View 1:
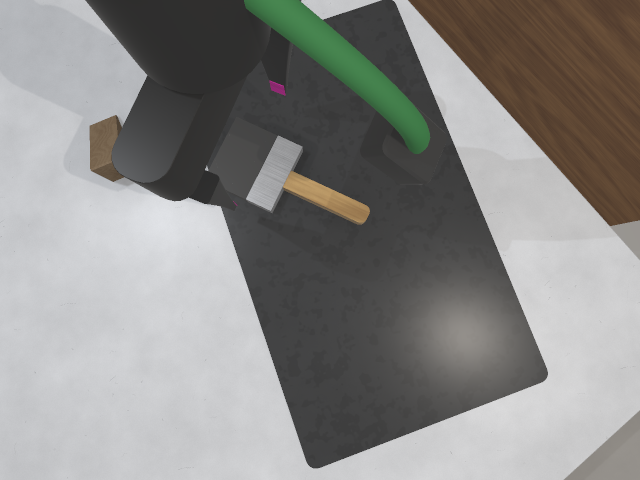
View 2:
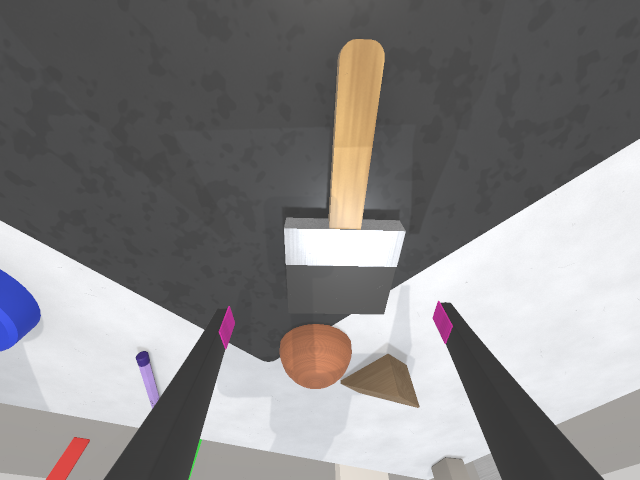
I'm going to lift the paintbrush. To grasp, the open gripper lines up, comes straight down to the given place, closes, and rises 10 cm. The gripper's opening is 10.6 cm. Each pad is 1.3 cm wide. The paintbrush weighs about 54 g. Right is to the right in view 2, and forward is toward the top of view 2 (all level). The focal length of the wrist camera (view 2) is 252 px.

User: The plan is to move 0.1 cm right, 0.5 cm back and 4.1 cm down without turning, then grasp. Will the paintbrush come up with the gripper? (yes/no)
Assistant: yes

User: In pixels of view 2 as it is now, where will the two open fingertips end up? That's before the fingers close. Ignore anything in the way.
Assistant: (253, 271) and (411, 267)
